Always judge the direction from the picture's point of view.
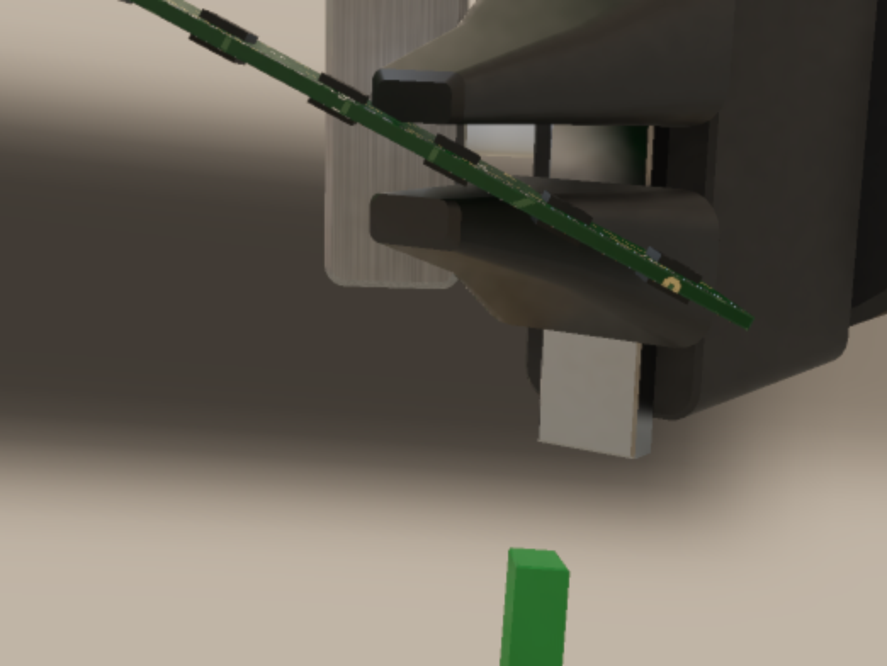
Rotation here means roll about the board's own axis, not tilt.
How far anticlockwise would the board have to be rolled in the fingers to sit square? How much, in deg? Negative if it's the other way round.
26
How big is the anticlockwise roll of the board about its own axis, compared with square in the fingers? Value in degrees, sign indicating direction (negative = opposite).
-26
